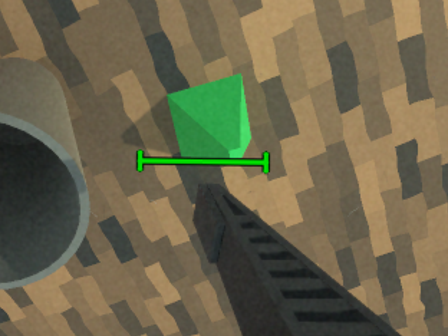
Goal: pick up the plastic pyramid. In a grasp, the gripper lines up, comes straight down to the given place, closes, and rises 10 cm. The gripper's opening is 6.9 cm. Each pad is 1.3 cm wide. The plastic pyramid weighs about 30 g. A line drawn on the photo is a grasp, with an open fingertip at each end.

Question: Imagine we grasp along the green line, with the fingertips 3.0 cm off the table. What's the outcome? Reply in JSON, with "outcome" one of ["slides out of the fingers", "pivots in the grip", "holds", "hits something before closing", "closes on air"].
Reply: {"outcome": "slides out of the fingers"}
